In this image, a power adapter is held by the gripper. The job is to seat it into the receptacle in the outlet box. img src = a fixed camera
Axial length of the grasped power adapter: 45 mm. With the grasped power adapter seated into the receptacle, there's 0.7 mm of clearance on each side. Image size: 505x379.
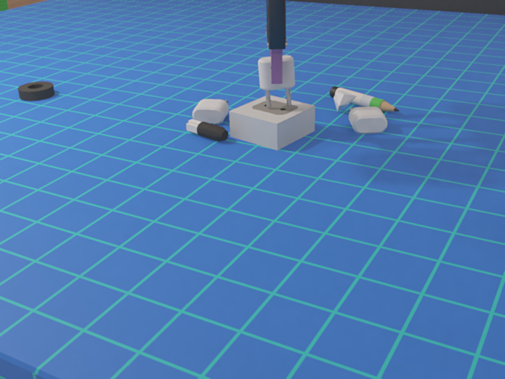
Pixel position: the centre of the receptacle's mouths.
[275, 107]

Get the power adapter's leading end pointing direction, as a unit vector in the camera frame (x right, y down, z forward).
[0.09, 0.92, 0.38]

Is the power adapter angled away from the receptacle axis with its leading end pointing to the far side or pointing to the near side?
Near side

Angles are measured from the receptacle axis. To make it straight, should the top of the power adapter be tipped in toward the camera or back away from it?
It should be tipped 4 degrees in toward the camera.

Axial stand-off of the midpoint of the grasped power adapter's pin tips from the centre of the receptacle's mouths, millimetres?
1.9 mm

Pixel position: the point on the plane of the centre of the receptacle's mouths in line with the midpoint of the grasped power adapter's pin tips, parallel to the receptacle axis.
[279, 108]

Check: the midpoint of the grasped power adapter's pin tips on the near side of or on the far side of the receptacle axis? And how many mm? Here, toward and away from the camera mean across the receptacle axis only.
Can't tell exactly from this view: probably between 7.0 mm to the near side and 5.0 mm to the far side. A closer look or another angle would help.

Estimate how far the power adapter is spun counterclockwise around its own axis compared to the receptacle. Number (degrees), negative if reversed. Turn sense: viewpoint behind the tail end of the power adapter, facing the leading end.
+39

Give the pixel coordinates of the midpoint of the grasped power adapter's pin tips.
[279, 106]

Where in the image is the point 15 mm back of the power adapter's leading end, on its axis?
[277, 90]
